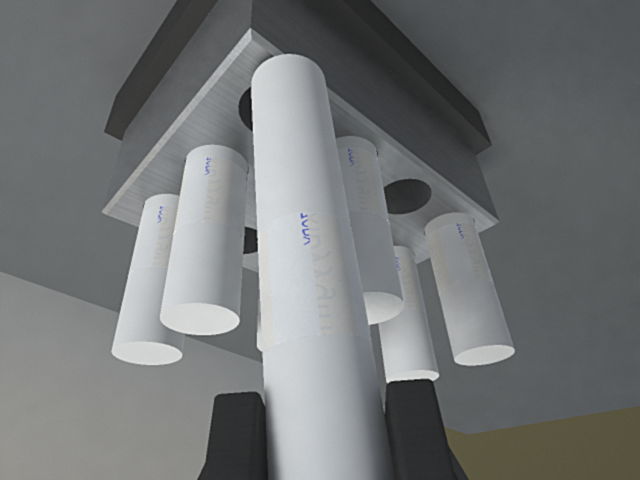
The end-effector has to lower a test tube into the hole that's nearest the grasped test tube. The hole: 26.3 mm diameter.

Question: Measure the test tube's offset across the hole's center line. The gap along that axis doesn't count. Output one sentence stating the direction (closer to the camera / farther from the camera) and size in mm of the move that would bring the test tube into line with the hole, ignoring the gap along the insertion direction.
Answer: Move it 12 mm farther from the camera.

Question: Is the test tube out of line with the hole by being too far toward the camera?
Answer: Yes

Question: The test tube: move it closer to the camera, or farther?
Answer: Farther

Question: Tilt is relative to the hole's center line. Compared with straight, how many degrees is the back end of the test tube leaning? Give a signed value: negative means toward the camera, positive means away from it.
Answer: +2.8°

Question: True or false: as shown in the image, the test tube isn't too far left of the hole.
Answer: True

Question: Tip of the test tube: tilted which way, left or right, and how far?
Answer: 3.5° to the left
